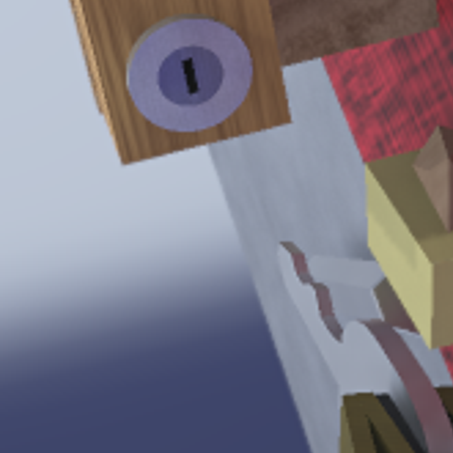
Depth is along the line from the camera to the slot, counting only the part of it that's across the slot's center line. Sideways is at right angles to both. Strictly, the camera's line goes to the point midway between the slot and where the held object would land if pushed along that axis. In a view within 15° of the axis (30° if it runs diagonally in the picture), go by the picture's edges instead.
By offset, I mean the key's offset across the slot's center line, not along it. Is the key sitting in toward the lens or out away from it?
in
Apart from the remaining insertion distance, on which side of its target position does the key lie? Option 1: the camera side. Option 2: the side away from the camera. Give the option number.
1
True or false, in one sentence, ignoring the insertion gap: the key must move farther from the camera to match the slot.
True, it must move farther from the camera.
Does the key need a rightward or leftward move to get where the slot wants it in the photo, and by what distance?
Rightward, 1 mm
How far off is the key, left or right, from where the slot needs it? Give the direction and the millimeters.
1 mm left
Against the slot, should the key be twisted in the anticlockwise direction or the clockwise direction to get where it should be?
anticlockwise
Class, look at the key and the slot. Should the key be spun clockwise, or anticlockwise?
anticlockwise
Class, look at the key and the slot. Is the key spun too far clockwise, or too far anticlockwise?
clockwise
